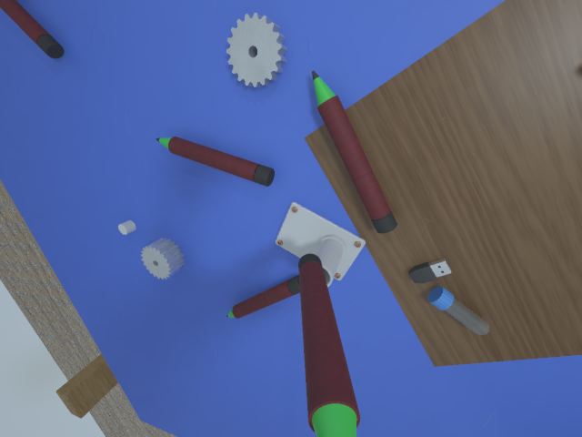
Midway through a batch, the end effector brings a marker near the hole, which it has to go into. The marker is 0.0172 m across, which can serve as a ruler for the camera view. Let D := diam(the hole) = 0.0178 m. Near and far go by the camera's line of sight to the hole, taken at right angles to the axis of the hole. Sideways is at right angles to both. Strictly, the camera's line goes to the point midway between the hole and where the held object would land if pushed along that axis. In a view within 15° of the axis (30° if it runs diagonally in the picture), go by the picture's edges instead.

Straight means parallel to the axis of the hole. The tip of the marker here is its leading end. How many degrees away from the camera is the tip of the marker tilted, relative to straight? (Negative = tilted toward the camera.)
14°
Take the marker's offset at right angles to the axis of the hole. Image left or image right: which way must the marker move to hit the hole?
Image right
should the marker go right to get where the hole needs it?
yes
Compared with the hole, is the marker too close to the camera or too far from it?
Too close
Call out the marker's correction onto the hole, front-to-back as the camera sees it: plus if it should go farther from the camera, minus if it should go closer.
+10.5 mm
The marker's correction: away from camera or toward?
Away from the camera.
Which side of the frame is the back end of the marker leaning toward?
Right
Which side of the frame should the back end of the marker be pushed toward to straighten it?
Left
